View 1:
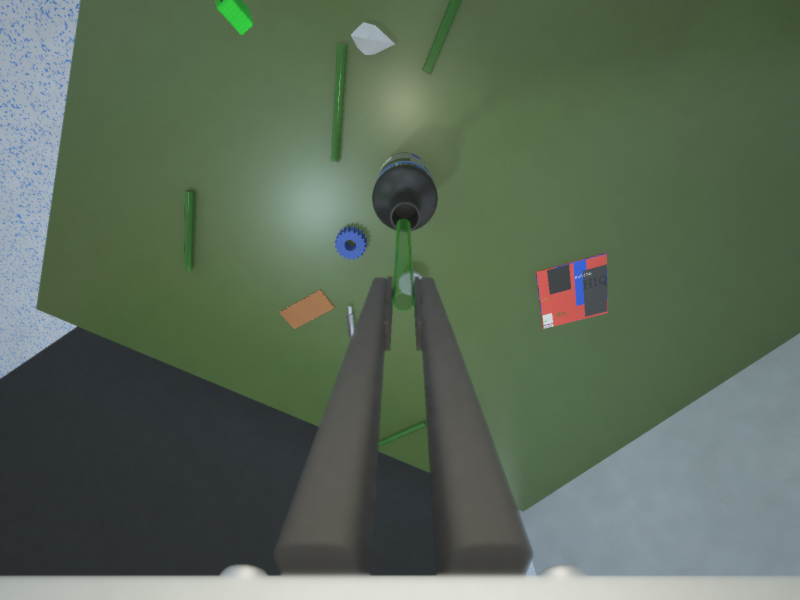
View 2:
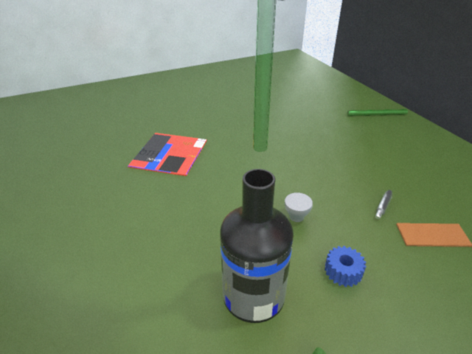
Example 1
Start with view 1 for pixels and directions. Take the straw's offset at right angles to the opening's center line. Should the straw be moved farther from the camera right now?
Yes
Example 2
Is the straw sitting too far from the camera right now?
No
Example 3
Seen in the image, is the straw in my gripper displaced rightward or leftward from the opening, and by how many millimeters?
Leftward, 1.2 mm
